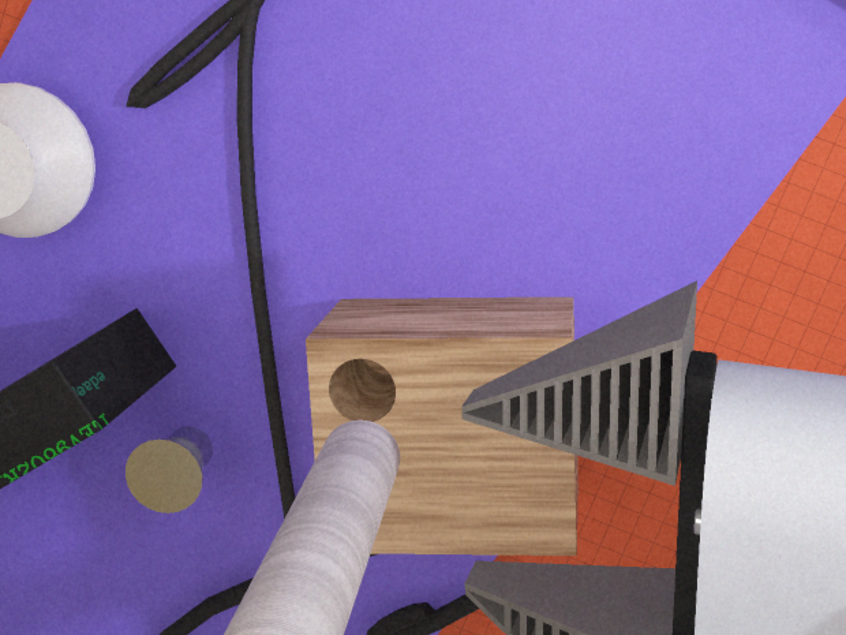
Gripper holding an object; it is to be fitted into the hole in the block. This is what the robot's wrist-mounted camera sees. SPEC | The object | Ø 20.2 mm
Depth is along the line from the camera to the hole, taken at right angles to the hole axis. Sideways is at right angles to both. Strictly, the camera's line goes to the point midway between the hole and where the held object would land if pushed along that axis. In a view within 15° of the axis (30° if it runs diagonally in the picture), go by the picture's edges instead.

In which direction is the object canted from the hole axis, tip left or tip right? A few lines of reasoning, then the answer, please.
Tip at (361, 456)
50 mm back along its center line: (307, 583)
If it were straight, that would be at (295, 583)
The difference has a component of 10.7 px right
At about 4.99 px/mm, that's 10.7 / 4.99 = 2.1 mm
Its back end leans asin(2.1 / 50) = 2° that way, so its tip points left
Answer: left
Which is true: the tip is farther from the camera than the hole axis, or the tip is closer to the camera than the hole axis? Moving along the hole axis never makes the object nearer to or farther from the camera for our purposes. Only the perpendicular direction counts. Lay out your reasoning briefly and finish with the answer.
Tip at (361, 456), hole at (362, 391)
Gap along the axis ≈ 40.6 mm
Pushed straight in, it lands at (396, 389)
Its miss has a component of 18.3 px closer to the camera
Scale that way ≈ 3.03 px/mm
Offset = 18.3 / 3.03 = 6.0 mm
Answer: closer
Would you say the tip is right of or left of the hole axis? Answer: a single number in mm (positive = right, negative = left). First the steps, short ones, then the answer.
Tip at (361, 456), hole at (362, 391)
Gap along the axis ≈ 40.6 mm
Pushed straight in, it lands at (396, 389)
Its miss has a component of 28.9 px right
Scale that way ≈ 3.26 px/mm
Offset = 28.9 / 3.26 = 8.9 mm
Answer: 8.9
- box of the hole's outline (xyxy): [328, 358, 395, 422]
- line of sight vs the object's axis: 31°
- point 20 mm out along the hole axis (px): (343, 421)
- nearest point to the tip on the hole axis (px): (321, 458)
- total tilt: 3°
